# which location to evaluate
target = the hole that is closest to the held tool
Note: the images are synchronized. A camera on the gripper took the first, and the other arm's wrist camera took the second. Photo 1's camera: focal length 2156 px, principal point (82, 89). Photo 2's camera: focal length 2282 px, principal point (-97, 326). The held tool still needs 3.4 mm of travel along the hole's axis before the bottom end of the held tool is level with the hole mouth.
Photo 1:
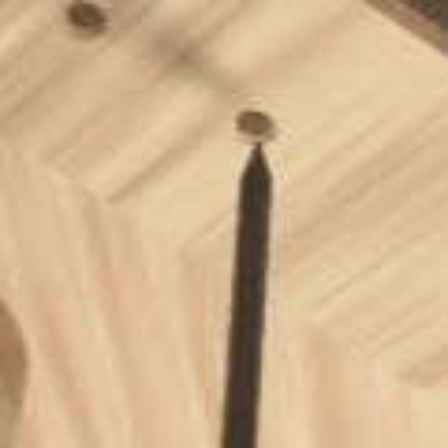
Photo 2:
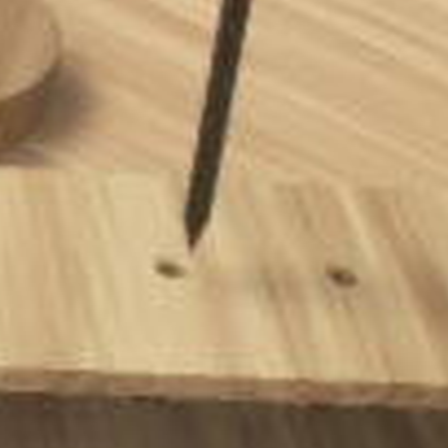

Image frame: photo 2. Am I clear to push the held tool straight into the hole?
No. Swing the held tool's rear end 2° right and 2° away from the camera, pivoting on its tip. Shift the held tool 1.1 mm left and 1.7 mm away from the camera. Then slide it straight in.
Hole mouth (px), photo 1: (252, 128)
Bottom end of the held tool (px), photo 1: (258, 143)
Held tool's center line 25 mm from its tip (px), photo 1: (241, 407)
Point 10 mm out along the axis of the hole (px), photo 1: (239, 223)
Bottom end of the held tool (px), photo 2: (190, 250)
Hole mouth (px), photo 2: (174, 266)
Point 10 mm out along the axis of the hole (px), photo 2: (194, 179)
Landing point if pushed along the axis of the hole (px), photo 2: (184, 279)
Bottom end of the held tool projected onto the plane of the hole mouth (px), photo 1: (262, 112)

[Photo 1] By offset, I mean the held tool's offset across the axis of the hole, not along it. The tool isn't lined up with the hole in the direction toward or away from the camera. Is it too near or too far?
Too near
